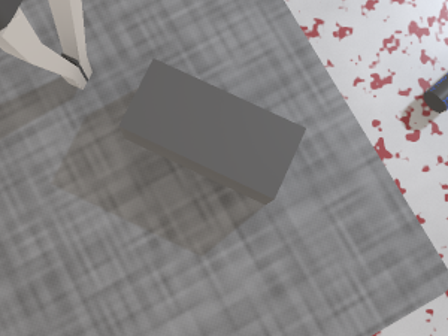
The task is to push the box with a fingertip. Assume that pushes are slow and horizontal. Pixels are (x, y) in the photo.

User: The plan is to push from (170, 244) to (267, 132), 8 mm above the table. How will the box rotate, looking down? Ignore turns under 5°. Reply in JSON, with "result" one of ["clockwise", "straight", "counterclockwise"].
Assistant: {"result": "counterclockwise"}
